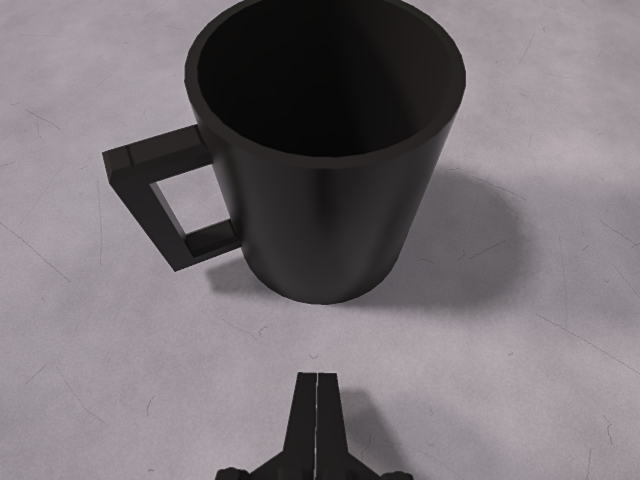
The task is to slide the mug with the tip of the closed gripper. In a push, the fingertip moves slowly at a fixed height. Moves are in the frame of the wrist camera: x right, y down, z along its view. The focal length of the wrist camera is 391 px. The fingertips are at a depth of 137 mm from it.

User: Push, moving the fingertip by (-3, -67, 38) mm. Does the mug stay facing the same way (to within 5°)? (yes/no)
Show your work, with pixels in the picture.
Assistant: The push goes from (316, 395) to (310, 212).
In the picture, it goes mostly up.
The center of mass is at (308, 182). Projected to the push's height, it's at (309, 215).
The push's line passes through the center of mass.
Pushing up, through the center of mass, slides it with almost no turn.
Answer: yes

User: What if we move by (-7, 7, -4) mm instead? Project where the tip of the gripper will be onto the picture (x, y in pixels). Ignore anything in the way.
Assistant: (295, 419)

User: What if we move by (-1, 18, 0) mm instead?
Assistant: (313, 445)
